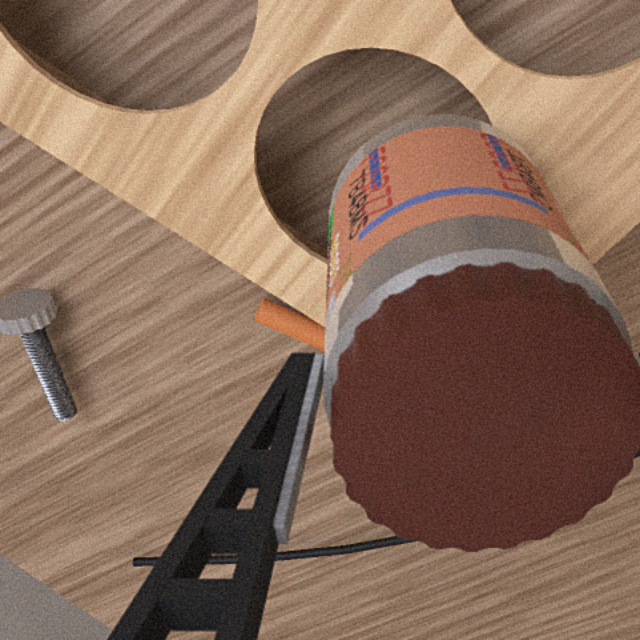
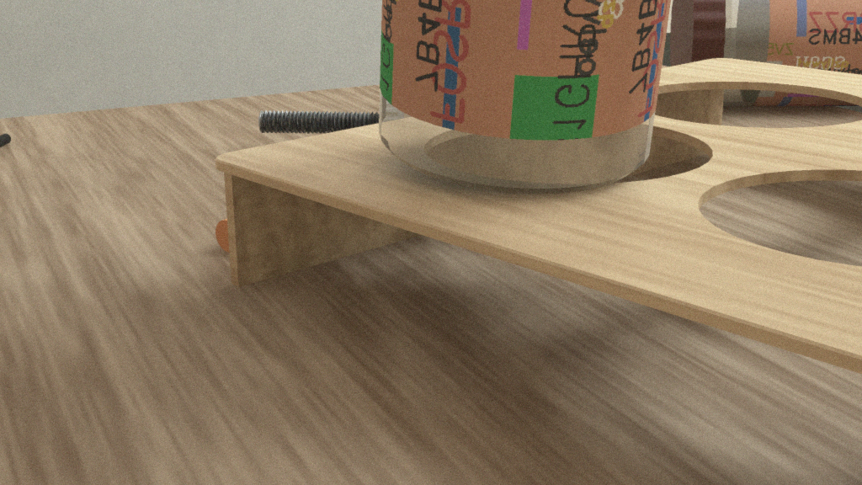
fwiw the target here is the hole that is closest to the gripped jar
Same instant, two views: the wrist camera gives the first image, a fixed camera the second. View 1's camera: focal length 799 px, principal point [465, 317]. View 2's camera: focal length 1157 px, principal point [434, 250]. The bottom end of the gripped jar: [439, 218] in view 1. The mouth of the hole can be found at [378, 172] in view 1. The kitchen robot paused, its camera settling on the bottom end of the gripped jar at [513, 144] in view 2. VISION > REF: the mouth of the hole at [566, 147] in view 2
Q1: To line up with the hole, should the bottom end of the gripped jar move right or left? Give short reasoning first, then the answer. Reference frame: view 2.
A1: Leading end at [513, 144], hole at [566, 147]
Gap along the axis ≈ 4.2 mm
Pushed straight in, it lands at [512, 162]
Its miss has a component of 53.3 px left
Scale that way ≈ 4.48 px/mm
Offset = 53.3 / 4.48 = 11.9 mm
=> Right
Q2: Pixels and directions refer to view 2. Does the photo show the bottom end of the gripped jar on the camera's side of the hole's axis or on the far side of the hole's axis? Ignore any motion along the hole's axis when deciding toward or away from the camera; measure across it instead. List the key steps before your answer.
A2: View 2: leading end at [513, 144], hole at [566, 147]
View 1: leading end at [439, 218], hole at [378, 172]
Let g be the gap along the axis, d the offset away from view 2's camera, and s the offset to the right in view 2
s ≈ -11.9 mm
In view 2 it looks 0.5 mm out along the axis: 0.97 g + 0.23 d + 0.01 s = 0.5
In view 1 it looks 18.2 mm across the axis (right is positive): -0.96 d - 0.27 s = 18.2
Solving: g = 4.3 mm, d = -15.6 mm
=> Camera's side
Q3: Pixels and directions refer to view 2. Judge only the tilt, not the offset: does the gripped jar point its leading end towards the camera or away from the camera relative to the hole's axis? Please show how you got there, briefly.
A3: Leading end at [513, 144]
30 mm back along its center line: [524, 7]
If it were straight, that would be at [515, 3]
The difference has a component of 2.2 px towards the camera
At about 0.55 px/mm, that's 2.2 / 0.55 = 4.0 mm
Its tail end leans asin(4.0 / 30) = 8° that way, so its leading end points away from the camera
=> Away
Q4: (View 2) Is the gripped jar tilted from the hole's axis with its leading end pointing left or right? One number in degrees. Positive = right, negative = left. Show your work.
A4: Leading end at [513, 144]
30 mm back along its center line: [524, 7]
If it were straight, that would be at [515, 3]
The difference has a component of 9.9 px right
At about 4.83 px/mm, that's 9.9 / 4.83 = 2.0 mm
Its tail end leans asin(2.0 / 30) = 4° that way, so its leading end points left
=> -4
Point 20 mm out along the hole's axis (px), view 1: [371, 207]
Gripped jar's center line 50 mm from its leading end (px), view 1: [462, 313]
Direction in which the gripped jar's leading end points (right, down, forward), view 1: [-0.13, -0.51, 0.85]
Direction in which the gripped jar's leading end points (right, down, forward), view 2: [-0.05, 0.90, 0.44]
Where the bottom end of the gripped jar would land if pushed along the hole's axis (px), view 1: [439, 211]
